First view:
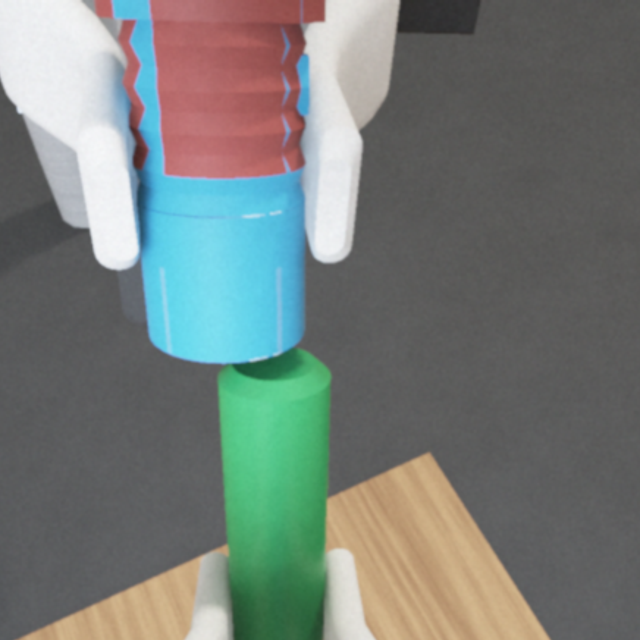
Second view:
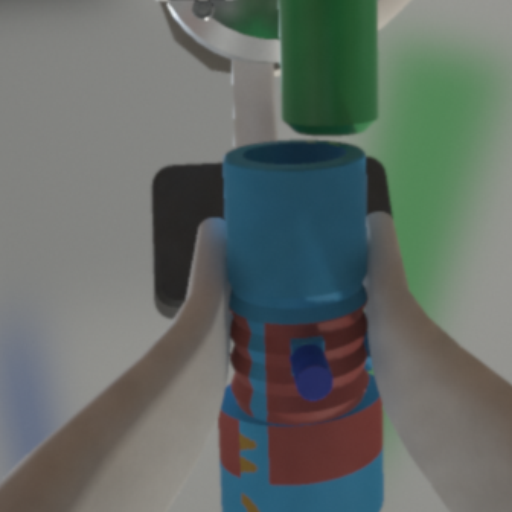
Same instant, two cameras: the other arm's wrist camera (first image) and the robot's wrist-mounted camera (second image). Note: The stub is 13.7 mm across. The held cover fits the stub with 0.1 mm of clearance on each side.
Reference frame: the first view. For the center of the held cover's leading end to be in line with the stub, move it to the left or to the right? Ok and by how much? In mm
5.5 mm right

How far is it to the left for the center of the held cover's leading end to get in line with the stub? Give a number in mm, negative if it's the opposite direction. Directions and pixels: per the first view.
-5.5

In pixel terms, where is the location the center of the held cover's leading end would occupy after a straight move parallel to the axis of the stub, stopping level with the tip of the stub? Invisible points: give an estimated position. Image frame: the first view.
(228, 346)

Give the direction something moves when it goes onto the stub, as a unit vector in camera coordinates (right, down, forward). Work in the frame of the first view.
[-0.03, 0.86, 0.51]

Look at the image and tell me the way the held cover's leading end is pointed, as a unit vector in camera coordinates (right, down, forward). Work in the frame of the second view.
[-0.02, -0.99, -0.12]

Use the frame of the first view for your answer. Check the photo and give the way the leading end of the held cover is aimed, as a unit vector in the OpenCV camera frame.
[-0.03, 0.86, 0.51]

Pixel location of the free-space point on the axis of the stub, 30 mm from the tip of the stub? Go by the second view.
(334, 333)

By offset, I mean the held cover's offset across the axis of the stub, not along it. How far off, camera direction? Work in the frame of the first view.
5.1 mm too far from the camera.

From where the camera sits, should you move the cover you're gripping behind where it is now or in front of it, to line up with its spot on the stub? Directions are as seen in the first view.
In front

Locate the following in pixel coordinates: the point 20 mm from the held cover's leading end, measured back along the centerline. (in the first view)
(219, 163)

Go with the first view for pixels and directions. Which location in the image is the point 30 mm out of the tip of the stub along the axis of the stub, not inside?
(270, 89)

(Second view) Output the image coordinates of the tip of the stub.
(330, 129)

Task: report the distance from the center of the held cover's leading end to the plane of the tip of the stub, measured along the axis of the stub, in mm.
2.0

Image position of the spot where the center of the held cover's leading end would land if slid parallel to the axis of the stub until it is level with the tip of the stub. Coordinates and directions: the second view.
(294, 138)

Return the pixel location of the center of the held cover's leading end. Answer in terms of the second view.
(294, 152)

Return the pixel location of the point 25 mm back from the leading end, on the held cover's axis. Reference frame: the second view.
(299, 331)

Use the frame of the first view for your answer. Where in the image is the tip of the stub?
(274, 362)

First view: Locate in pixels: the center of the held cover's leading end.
(228, 331)
